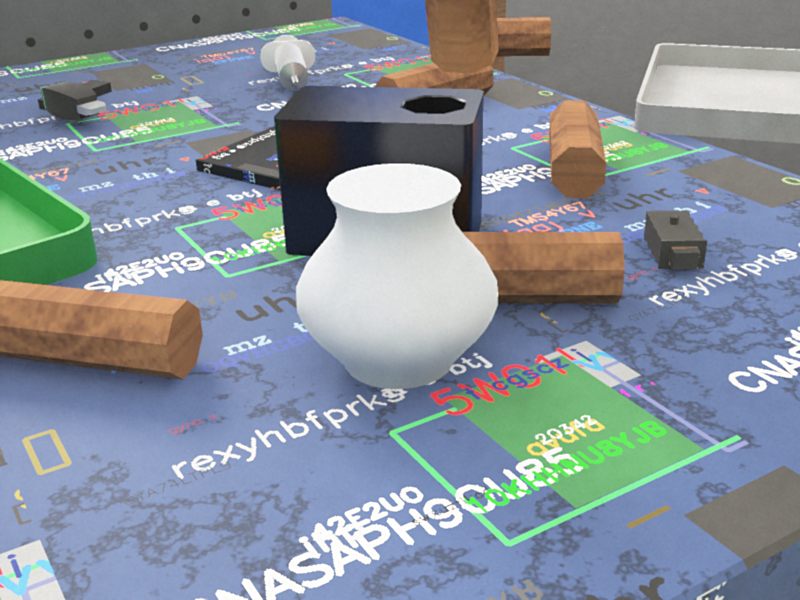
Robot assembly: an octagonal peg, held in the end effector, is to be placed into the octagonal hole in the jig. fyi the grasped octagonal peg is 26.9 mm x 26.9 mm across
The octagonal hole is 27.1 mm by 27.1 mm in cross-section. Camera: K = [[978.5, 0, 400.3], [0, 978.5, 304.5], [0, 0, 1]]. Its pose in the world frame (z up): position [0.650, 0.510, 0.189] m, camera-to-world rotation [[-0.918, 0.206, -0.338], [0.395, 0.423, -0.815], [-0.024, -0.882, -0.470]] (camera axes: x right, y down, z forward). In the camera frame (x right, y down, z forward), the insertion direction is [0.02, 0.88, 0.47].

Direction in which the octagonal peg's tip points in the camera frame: [0.11, 0.70, 0.71]

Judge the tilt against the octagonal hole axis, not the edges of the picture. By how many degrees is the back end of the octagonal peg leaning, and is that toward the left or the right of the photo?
4°, toward the left.

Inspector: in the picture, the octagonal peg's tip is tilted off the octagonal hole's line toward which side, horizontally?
Right

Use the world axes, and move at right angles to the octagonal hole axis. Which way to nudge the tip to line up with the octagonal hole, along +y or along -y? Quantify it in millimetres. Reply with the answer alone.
8.5 mm -y

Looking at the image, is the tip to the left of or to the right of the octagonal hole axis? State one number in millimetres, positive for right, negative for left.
13.4
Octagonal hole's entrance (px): [433, 104]
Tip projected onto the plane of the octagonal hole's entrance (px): [464, 105]
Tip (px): [464, 55]

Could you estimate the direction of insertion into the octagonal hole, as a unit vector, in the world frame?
[0.00, 0.00, -1.00]
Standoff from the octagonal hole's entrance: 22.0 mm

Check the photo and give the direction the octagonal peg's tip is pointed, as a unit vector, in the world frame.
[-0.20, -0.23, -0.95]

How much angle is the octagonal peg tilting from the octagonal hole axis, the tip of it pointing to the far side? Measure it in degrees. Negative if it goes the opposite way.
17

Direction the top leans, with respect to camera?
Toward the camera.

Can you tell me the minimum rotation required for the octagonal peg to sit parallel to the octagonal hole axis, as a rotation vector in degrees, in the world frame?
[14, -11, 0]
